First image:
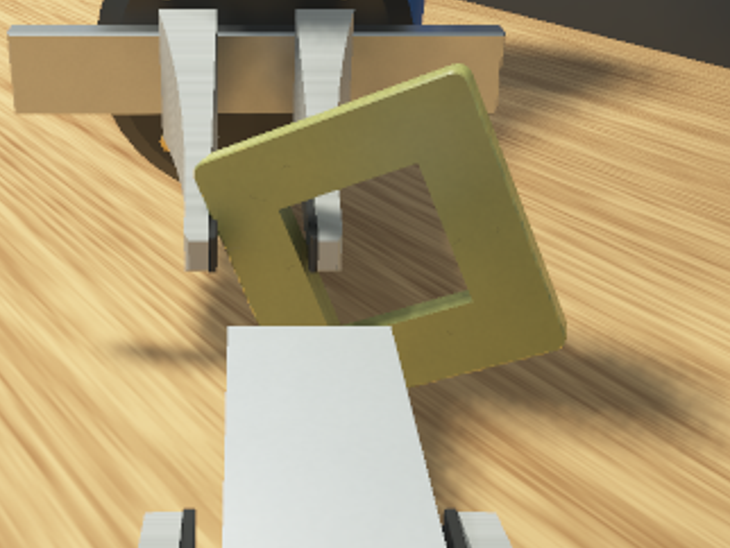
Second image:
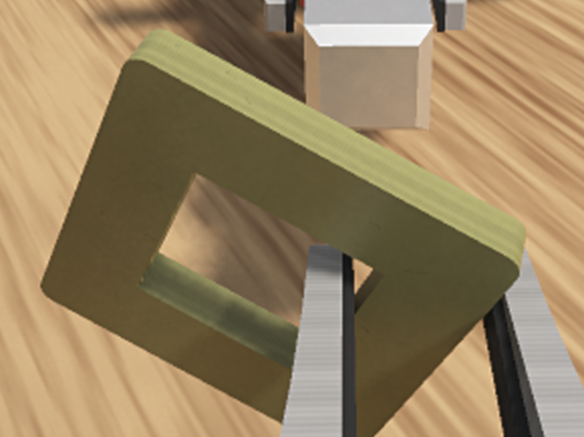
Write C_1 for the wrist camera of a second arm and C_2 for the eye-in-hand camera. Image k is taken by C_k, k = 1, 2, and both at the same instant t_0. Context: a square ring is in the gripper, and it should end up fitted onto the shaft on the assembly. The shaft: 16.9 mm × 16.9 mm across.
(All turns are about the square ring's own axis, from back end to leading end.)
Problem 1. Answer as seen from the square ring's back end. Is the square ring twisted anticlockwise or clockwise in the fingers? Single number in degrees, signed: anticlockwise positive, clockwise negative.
-24

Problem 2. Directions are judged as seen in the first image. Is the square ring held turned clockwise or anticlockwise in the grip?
anticlockwise
